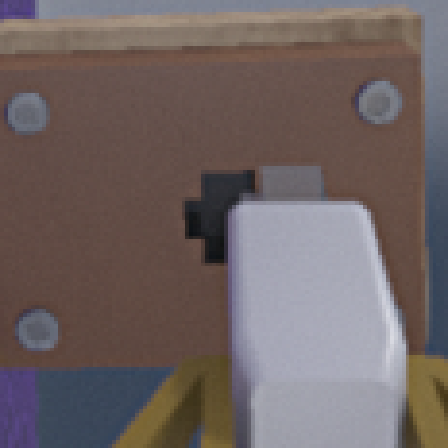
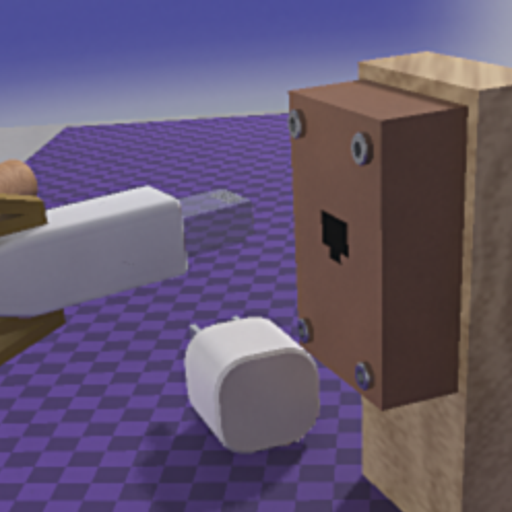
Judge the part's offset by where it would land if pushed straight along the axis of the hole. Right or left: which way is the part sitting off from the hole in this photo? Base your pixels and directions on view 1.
right
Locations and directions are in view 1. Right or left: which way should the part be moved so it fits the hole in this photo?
left
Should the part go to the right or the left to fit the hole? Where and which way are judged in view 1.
It should go to the left.
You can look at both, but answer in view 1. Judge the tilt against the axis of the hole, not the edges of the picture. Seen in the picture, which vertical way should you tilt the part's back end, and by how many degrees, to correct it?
Up, 8°
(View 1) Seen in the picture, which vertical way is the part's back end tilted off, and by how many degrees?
Down, 8°
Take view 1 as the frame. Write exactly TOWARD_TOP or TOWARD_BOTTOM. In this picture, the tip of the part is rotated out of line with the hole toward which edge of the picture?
TOWARD_TOP
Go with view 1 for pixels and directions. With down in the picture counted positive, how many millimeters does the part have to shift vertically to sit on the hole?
4.8 mm
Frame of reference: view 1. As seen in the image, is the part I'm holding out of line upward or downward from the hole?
upward
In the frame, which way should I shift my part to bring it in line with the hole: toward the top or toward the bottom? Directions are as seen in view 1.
bottom
